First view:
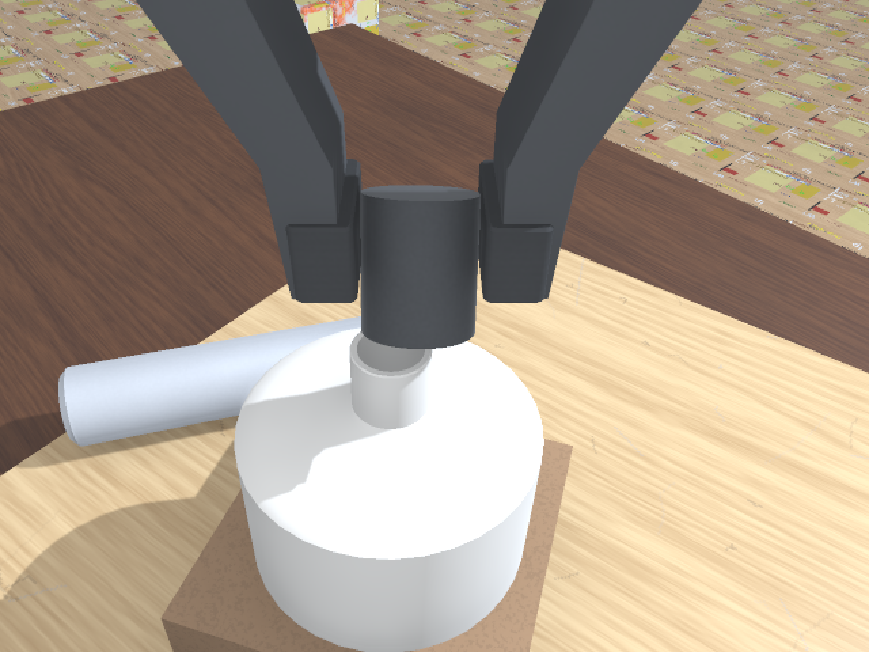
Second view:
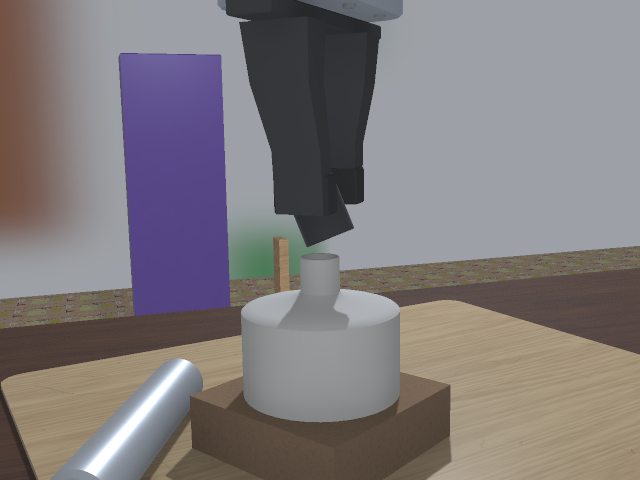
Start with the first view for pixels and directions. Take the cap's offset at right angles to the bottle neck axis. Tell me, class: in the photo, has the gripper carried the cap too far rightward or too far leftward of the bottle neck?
It has carried it too far rightward.
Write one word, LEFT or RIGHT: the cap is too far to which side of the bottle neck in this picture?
RIGHT
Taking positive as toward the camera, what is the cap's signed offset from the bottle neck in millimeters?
+2.8 mm
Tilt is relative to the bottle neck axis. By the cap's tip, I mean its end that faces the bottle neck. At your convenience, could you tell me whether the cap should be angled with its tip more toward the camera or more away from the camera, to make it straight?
Away
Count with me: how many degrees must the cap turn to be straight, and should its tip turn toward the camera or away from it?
23 degrees, away from the camera.
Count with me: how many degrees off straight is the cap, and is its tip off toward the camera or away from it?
23 degrees, toward the camera.
